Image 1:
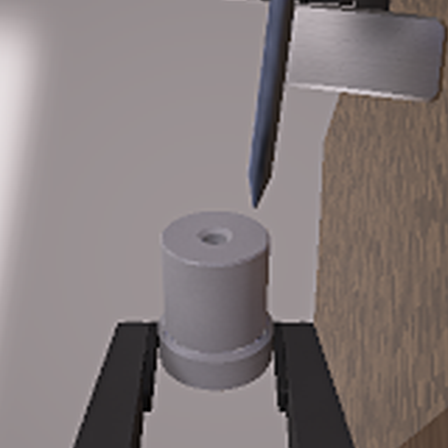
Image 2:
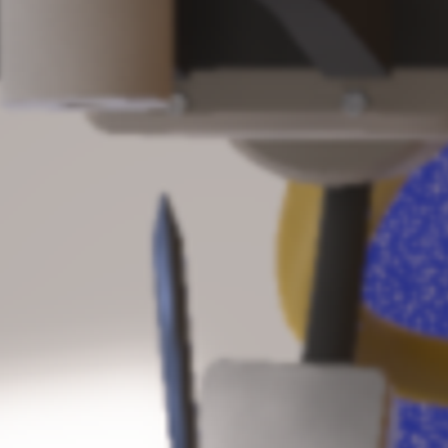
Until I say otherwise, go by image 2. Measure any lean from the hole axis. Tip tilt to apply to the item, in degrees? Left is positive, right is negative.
-4°
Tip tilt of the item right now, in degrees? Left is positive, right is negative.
+4°
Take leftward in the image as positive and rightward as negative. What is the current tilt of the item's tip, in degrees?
4°
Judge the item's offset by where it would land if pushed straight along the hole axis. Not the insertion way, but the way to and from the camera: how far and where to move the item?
5.4 mm closer to the camera
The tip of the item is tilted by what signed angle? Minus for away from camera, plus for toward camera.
-6°
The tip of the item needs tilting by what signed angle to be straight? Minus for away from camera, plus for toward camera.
+6°
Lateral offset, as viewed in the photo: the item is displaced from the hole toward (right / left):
Right
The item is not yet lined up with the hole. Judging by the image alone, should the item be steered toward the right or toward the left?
Toward the left
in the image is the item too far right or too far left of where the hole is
too far right
